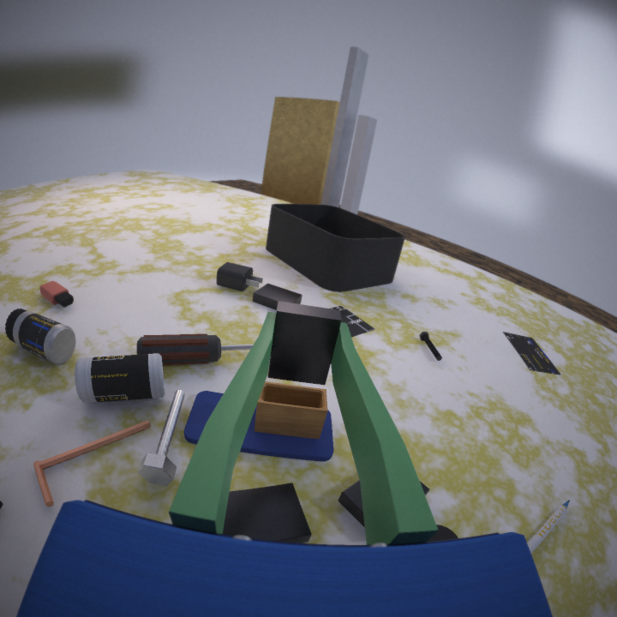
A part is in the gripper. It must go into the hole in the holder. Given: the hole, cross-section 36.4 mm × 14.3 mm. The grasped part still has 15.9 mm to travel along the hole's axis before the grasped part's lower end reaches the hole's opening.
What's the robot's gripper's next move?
It's lined up and straight, so push it straight in.
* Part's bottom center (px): [296, 375]
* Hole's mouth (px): [293, 395]
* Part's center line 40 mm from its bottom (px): [308, 315]
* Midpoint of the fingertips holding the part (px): [304, 335]
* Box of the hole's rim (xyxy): [262, 383, 323, 407]
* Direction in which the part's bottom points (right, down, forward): [-0.16, 0.87, 0.47]
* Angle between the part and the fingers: 90 degrees
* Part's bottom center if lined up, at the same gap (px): [297, 375]
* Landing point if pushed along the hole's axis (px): [293, 395]
